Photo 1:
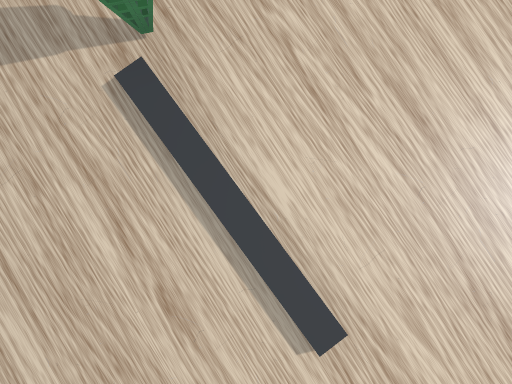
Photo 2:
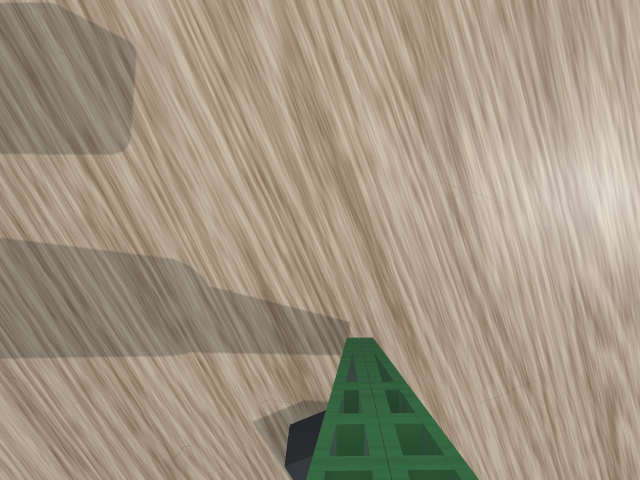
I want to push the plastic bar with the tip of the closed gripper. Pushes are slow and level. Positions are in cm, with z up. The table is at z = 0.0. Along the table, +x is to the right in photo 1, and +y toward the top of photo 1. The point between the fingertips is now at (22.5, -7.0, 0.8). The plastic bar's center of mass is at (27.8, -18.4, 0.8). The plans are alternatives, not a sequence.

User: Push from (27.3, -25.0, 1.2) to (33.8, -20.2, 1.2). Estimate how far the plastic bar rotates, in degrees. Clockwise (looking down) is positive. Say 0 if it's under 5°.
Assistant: -28

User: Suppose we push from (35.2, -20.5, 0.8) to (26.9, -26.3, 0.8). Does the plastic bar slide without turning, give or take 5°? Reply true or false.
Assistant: false

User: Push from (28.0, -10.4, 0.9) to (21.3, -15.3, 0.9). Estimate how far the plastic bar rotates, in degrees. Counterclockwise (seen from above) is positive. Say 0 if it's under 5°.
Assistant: 25

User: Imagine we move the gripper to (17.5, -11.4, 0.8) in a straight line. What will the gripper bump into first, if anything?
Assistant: Nothing

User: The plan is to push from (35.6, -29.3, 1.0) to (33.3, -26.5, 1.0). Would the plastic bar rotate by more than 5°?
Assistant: No

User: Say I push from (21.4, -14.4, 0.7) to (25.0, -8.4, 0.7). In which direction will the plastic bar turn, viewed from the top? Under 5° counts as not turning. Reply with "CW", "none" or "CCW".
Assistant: CW
